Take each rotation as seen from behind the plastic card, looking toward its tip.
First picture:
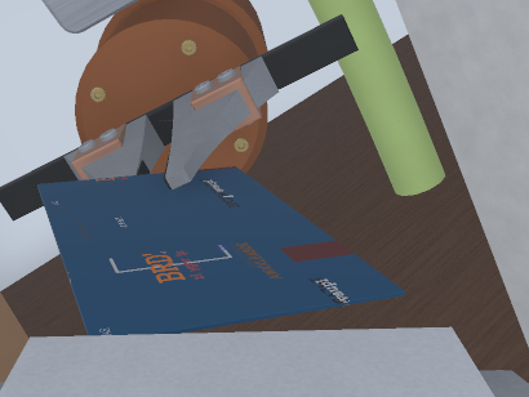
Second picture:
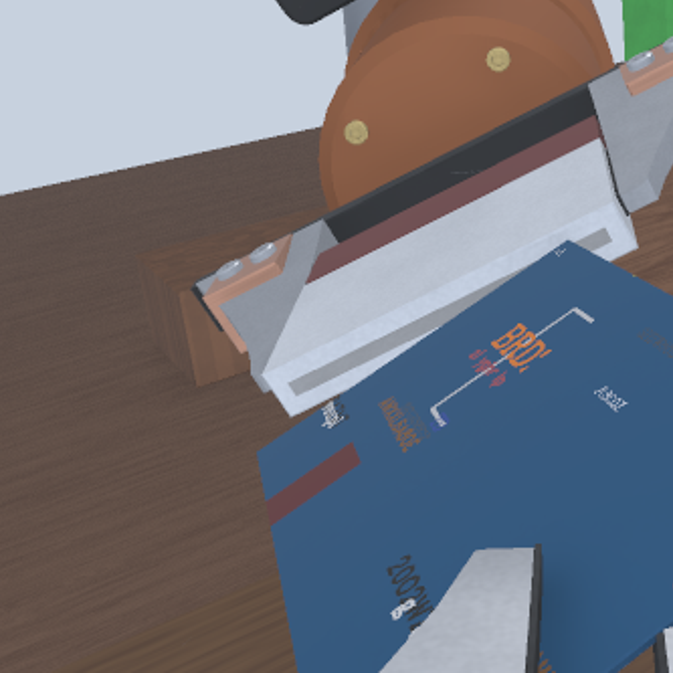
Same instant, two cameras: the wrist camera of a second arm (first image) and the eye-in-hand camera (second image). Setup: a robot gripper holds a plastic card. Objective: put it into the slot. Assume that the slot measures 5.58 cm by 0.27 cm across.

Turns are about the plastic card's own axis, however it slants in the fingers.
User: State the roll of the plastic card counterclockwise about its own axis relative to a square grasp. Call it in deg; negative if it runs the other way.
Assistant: 29
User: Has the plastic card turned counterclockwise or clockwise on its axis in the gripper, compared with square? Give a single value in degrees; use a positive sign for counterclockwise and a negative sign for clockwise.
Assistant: 29
